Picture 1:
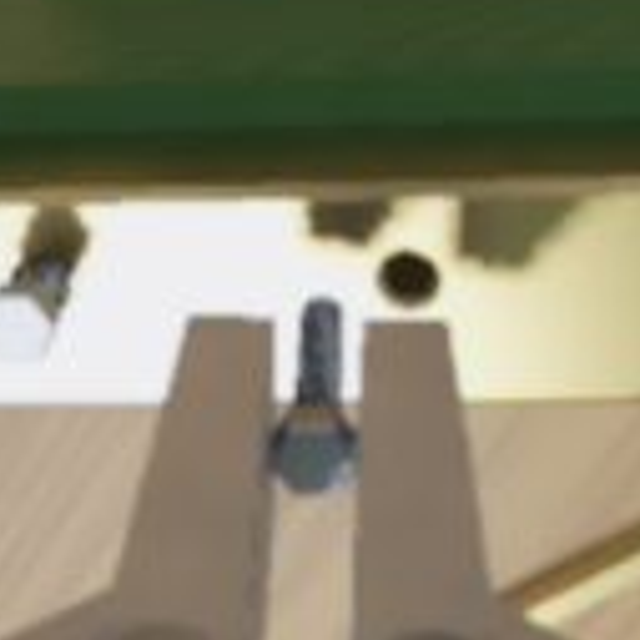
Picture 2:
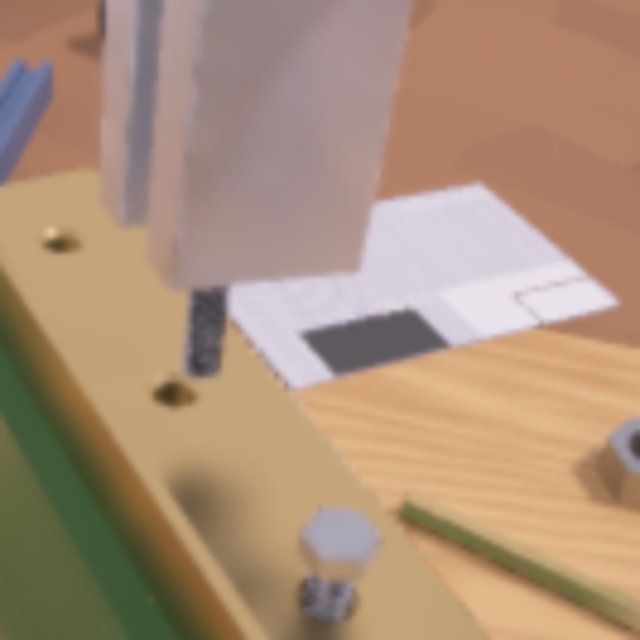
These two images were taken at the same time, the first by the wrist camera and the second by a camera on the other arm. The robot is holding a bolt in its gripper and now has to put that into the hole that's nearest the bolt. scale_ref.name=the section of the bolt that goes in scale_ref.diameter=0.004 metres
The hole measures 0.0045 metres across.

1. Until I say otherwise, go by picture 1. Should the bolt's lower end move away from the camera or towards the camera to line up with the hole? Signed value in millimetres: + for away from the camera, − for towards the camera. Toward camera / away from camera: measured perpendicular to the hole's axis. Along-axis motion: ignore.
-1.5
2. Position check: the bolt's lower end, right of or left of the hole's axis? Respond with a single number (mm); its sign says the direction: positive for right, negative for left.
-6.0
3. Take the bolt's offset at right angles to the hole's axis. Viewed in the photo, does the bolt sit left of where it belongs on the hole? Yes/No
Yes
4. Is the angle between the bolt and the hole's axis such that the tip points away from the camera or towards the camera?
towards
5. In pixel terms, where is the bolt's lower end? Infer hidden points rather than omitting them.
(322, 313)
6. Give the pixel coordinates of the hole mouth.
(408, 280)
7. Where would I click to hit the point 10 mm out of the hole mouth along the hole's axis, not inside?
(395, 331)
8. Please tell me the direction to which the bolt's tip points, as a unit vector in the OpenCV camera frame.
[0.04, -0.46, 0.89]
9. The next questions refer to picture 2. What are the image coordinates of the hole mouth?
(174, 389)
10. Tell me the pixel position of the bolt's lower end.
(201, 370)
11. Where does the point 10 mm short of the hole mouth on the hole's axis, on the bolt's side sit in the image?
(179, 314)
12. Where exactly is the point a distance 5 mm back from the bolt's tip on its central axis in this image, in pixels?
(205, 326)
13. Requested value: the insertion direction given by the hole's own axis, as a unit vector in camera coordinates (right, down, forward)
[-0.04, 0.71, 0.70]
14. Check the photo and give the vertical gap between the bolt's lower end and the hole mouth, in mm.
7.4 mm
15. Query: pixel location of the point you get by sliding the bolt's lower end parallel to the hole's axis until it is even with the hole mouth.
(196, 426)
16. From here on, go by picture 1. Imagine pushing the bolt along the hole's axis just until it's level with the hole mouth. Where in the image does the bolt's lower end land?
(334, 275)
